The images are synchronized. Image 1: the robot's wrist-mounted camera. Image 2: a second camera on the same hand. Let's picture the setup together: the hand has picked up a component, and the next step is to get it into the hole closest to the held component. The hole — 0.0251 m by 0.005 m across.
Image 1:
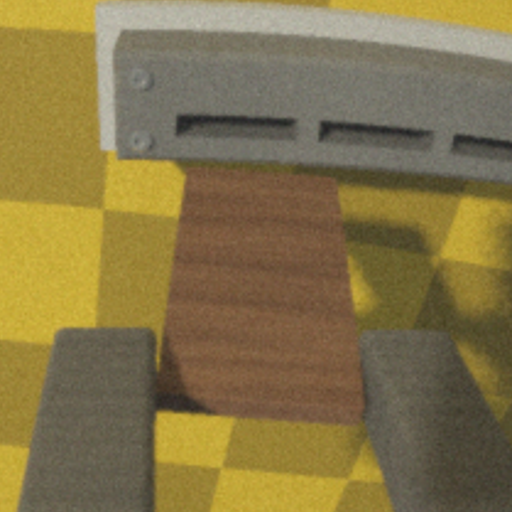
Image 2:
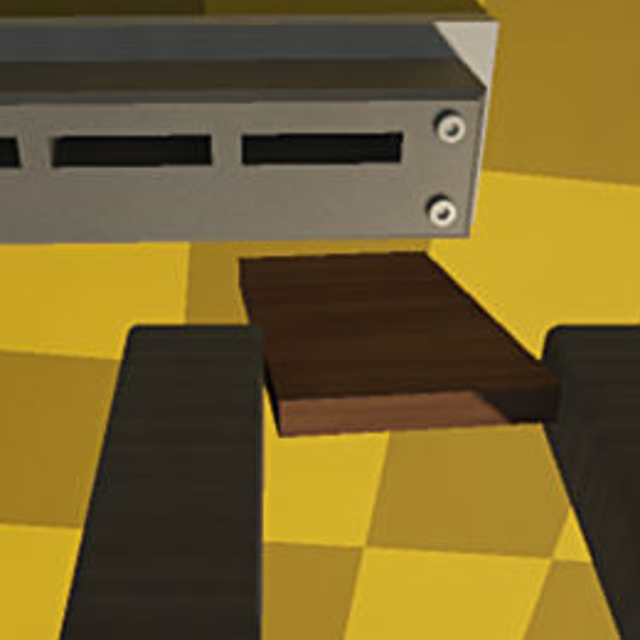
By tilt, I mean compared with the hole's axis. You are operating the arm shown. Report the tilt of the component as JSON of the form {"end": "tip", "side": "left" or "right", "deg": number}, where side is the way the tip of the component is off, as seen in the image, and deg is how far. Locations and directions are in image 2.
{"end": "tip", "side": "left", "deg": 6}

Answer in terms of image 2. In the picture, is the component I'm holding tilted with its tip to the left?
Yes

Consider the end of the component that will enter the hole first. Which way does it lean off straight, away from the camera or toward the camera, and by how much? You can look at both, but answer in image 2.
Away from the camera, 8°

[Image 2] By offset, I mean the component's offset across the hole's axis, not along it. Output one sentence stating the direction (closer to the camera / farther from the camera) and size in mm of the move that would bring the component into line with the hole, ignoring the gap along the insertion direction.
Move it 3.5 mm closer to the camera.

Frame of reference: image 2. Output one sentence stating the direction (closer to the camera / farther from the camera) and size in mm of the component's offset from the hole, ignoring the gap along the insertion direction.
The component is 3.5 mm farther from the camera.

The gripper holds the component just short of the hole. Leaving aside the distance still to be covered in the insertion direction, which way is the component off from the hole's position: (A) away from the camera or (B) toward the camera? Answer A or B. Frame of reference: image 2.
A

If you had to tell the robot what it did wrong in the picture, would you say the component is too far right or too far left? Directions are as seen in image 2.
I'd say it's too far left.

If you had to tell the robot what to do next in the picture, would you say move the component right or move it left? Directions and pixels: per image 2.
I'd say move it right.
